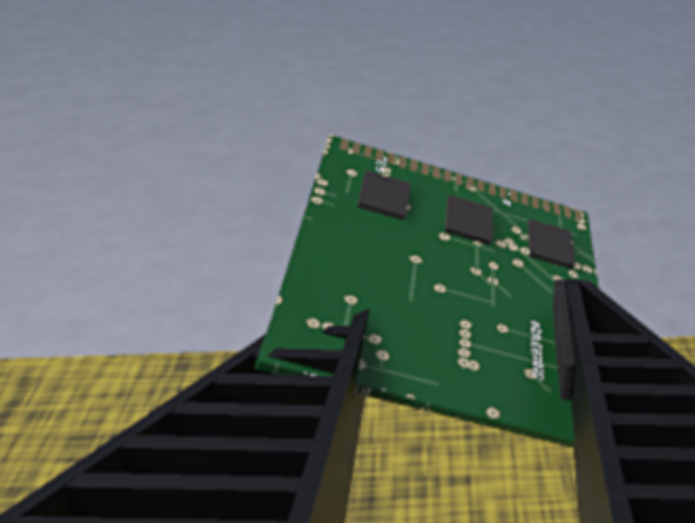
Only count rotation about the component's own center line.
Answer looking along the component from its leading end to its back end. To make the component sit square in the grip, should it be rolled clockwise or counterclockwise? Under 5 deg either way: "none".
Clockwise
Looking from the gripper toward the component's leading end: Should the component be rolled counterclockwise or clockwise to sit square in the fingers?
Counterclockwise
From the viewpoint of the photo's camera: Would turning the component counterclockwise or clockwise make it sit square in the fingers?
Counterclockwise
